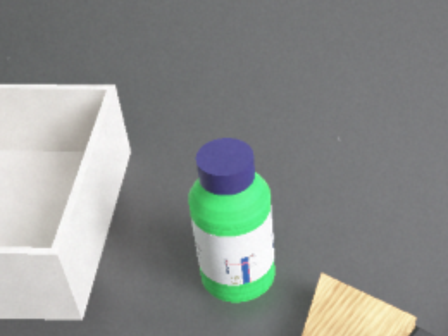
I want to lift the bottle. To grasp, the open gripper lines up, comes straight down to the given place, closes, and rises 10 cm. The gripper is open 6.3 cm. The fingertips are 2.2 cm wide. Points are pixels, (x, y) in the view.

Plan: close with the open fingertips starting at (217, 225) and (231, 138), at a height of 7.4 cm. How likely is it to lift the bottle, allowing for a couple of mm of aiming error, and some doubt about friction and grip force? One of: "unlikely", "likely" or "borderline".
likely
